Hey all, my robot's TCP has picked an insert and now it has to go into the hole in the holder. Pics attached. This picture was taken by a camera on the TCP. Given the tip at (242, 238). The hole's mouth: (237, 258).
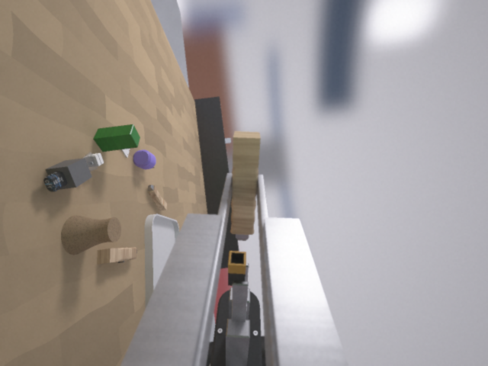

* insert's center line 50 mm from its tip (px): (245, 168)
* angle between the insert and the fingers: 90.1 degrees
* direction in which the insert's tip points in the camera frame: [-0.03, 0.91, 0.42]
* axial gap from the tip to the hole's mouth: 19.0 mm
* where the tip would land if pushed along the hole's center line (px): (241, 257)
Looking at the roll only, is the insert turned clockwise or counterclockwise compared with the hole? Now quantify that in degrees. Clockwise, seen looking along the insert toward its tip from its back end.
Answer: 0.0 degrees
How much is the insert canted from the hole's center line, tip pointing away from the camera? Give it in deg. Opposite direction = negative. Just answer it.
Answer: -7.8
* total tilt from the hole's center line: 7.8 degrees
